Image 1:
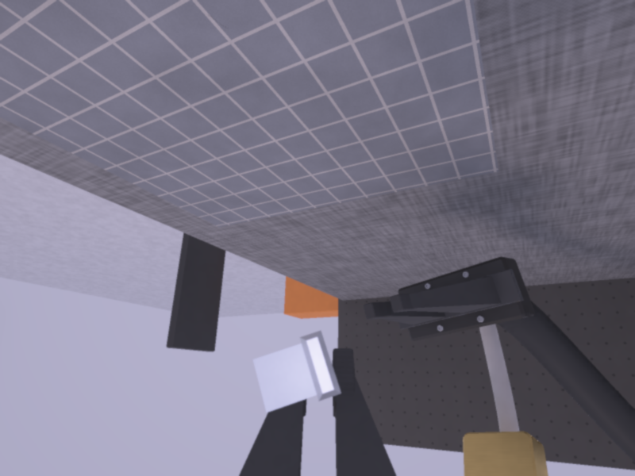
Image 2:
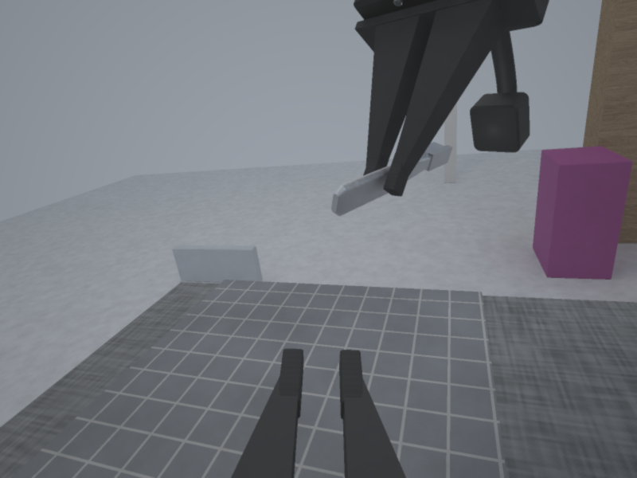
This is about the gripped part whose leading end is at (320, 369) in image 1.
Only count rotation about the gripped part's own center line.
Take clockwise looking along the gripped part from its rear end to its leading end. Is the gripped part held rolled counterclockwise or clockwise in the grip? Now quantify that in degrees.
19 degrees counterclockwise
